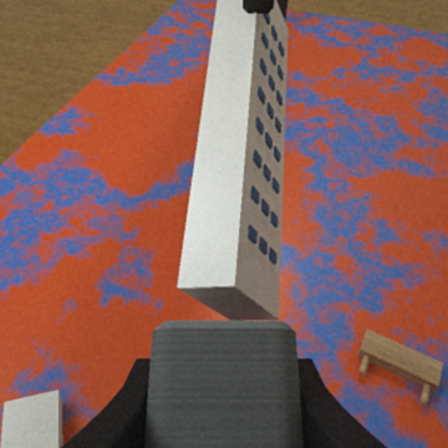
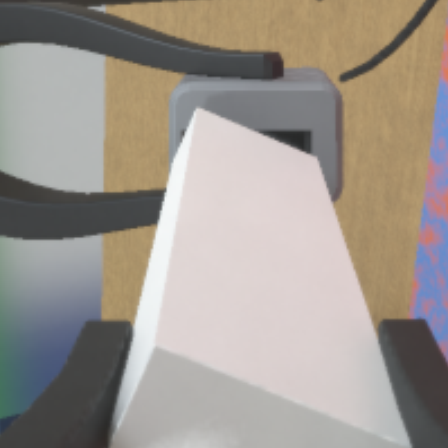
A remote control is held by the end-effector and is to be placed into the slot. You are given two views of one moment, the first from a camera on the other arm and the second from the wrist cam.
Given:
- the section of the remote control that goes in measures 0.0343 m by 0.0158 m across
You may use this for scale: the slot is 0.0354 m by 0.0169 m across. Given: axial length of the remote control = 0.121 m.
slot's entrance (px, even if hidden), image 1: [239, 334]
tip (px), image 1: [231, 305]
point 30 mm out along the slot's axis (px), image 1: [238, 229]
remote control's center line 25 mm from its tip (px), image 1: [238, 222]
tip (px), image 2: [245, 159]
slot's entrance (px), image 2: [246, 161]
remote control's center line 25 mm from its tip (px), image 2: [246, 191]
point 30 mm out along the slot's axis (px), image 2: [245, 188]
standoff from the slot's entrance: 7 mm
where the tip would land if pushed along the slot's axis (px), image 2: [245, 153]
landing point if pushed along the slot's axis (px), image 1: [232, 333]

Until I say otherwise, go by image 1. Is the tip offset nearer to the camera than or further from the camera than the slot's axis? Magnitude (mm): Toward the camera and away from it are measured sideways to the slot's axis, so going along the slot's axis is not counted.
0 mm

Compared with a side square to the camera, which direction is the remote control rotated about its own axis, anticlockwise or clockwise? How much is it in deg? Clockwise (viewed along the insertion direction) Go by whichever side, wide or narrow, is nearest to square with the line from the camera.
24° clockwise

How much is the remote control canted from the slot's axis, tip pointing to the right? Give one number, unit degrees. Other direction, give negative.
-5

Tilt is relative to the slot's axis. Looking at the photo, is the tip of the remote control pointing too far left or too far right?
It's pointing too far left.

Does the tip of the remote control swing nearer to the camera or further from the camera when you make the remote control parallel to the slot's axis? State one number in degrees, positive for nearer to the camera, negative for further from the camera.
-2

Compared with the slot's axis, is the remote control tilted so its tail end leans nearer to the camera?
no

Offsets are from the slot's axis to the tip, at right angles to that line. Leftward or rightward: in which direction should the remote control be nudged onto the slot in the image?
Rightward

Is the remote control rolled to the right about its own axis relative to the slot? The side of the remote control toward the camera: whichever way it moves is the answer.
no

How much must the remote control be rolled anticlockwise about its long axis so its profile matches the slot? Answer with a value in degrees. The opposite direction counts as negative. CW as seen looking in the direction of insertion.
24

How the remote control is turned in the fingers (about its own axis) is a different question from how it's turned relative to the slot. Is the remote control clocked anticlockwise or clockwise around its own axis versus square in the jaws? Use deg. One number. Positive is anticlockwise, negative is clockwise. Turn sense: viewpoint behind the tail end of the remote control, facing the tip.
-24

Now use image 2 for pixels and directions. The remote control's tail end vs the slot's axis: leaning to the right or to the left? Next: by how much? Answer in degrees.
1° right

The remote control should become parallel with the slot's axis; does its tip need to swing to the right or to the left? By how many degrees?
1° right
